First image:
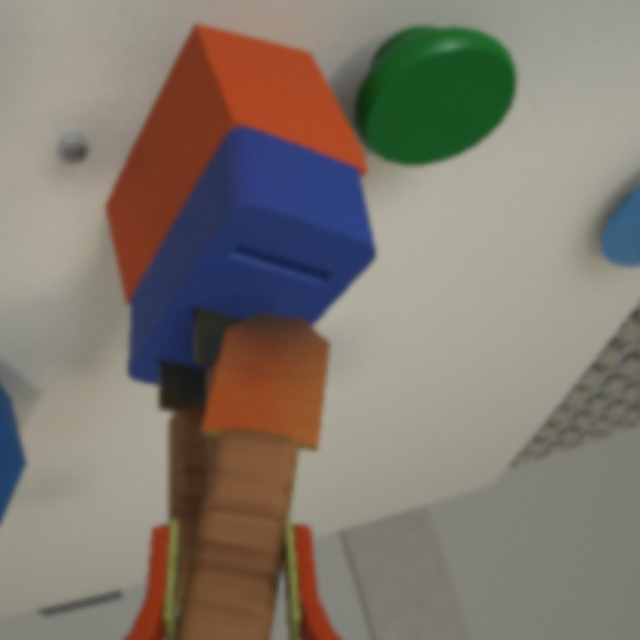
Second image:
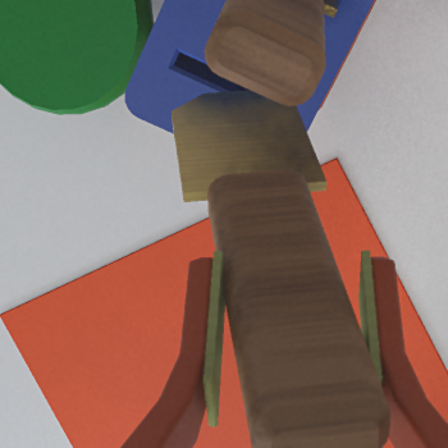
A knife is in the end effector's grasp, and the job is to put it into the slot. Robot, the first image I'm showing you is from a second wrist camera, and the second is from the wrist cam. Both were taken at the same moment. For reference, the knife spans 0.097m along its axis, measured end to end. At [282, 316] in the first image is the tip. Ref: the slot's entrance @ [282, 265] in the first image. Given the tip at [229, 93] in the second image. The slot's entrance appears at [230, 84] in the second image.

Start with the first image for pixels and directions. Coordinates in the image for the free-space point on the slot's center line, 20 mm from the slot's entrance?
[288, 328]
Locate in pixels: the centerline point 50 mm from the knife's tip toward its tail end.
[251, 483]
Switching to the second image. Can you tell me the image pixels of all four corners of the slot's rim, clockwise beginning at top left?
[178, 52], [287, 102], [280, 115], [172, 66]
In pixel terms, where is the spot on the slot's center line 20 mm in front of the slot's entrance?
[221, 111]
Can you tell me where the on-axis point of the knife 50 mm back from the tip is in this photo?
[265, 228]
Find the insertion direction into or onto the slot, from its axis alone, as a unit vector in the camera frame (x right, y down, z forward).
[0.04, -0.32, 0.95]
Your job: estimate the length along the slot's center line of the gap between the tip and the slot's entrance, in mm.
14.8 mm
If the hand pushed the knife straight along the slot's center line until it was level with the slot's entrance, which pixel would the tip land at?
[234, 74]
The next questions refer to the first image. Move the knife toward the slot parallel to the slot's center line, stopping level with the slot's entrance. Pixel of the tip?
[277, 271]
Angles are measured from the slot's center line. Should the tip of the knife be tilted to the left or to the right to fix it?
The tip should be tilted to the left.
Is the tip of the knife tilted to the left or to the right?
The tip is tilted to the right.
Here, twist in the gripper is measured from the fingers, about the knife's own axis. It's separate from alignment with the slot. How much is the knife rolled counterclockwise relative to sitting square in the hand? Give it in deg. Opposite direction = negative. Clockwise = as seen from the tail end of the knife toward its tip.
-1.2
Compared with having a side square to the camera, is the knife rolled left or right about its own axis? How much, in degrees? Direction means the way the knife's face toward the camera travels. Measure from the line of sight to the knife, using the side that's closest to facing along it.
left, 3.6°
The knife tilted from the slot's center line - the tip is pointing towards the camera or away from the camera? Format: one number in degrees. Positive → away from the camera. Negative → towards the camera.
11.0
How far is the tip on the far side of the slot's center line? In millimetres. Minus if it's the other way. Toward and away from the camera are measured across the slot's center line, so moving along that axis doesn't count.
2.2
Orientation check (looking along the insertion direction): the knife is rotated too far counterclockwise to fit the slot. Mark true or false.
True
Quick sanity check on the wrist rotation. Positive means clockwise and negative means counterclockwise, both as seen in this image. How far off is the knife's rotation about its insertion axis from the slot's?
-25.2°
